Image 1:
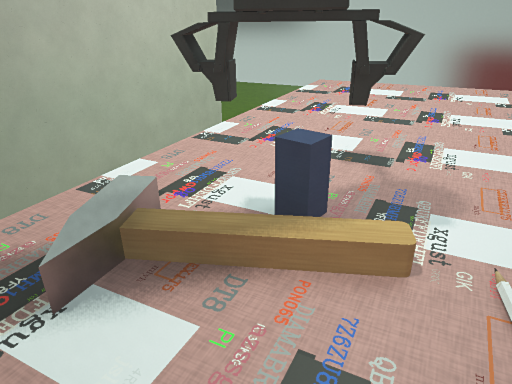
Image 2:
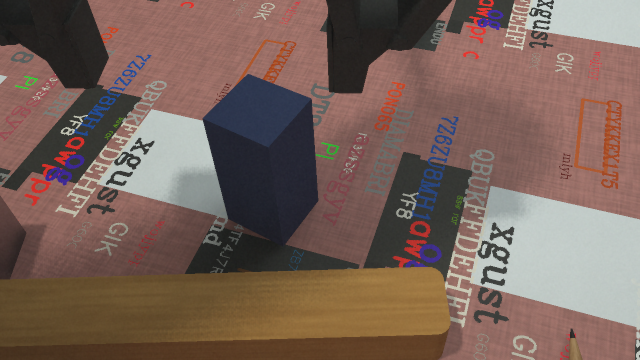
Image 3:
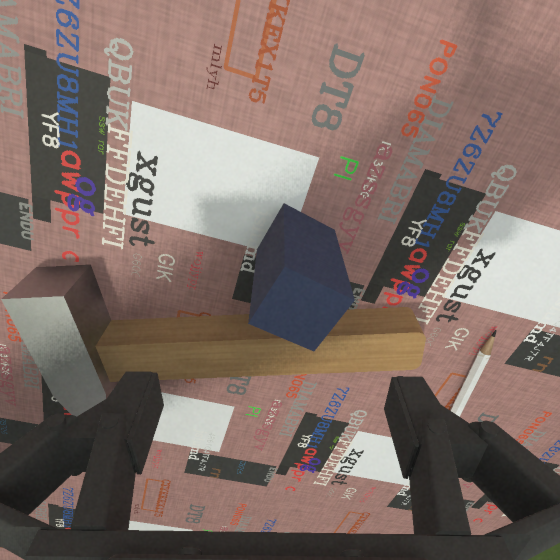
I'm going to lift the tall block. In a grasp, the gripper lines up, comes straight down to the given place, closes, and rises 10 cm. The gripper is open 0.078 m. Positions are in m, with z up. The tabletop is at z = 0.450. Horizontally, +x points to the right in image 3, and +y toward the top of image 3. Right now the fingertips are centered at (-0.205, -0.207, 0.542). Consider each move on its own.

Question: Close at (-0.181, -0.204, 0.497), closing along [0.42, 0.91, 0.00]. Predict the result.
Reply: It's held firmly, and lifts cleanly.

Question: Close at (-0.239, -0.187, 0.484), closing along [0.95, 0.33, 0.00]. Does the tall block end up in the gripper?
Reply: No.

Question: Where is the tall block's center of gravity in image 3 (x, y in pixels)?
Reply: (297, 270)

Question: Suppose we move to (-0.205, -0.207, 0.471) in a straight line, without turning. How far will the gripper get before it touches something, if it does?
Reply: All the way

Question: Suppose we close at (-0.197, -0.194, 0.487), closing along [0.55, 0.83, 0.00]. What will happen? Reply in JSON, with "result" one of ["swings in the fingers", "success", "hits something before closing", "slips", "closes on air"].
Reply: {"result": "success"}

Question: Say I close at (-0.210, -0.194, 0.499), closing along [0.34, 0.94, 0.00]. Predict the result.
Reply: It's held firmly, and lifts cleanly.
